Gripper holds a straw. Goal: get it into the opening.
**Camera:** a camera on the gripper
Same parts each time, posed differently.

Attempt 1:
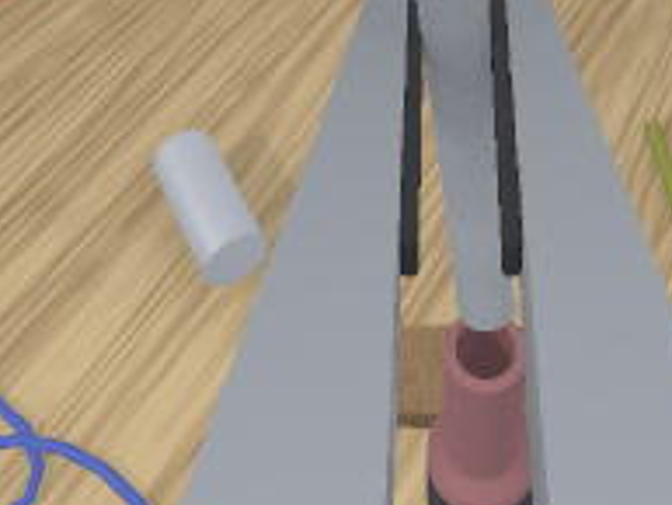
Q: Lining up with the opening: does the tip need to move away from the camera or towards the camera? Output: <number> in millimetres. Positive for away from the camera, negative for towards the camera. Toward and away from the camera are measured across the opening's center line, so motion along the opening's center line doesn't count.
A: -1.9
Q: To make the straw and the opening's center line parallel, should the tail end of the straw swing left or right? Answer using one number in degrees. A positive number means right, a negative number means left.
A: +5.2
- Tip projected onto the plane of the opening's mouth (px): (484, 338)

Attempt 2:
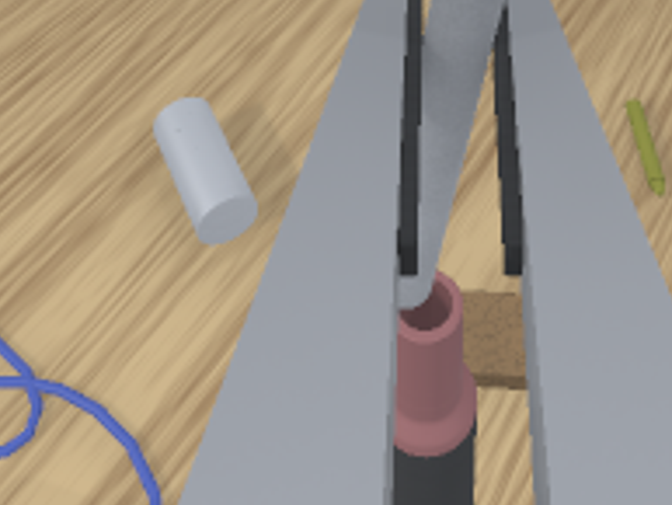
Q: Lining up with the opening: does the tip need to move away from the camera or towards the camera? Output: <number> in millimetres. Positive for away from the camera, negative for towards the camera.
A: +7.5
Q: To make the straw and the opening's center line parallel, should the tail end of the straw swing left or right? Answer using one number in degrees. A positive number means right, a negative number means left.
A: -8.3
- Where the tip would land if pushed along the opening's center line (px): (406, 341)

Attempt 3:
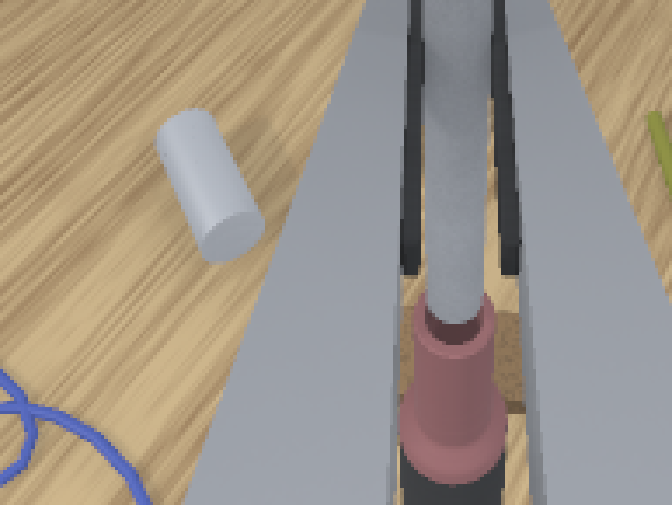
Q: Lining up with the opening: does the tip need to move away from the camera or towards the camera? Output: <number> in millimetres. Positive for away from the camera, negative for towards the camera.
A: 0.0
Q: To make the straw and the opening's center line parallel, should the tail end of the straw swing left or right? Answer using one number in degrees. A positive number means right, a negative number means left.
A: 0.0
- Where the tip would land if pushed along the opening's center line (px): (454, 315)
